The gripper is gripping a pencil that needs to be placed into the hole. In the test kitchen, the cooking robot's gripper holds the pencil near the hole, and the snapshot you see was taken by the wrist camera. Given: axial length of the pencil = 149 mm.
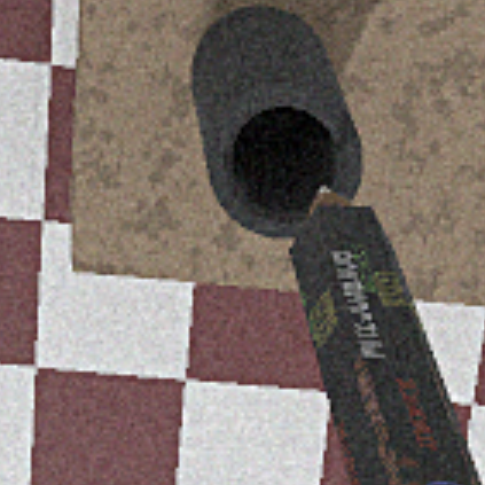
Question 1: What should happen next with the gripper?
Shift the pencil 2.9 mm to the left and 3.4 mm nearer to the camera. Then push it straight in.
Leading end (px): (323, 192)
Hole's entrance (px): (285, 162)
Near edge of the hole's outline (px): (269, 111)
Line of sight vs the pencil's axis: 18°
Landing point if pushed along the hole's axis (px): (321, 185)
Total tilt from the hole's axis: 0°
